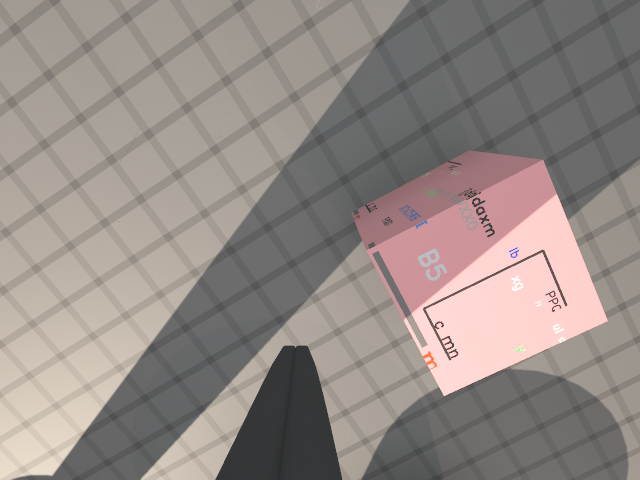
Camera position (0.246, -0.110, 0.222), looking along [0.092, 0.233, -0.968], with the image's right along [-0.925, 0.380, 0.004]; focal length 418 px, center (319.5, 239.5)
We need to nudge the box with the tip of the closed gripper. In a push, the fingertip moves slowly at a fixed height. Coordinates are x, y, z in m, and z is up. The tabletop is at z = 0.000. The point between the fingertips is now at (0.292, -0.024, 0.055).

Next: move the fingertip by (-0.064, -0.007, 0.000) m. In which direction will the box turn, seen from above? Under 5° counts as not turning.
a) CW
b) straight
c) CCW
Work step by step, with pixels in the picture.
The push goes from (295, 356) to (428, 291).
In the picture, it goes mostly right.
The center of mass is at (458, 257). Projected to the push's height, it's at (472, 270).
The push's line passes through the center of mass.
Pushing right, through the center of mass, slides it with almost no turn.
Answer: b
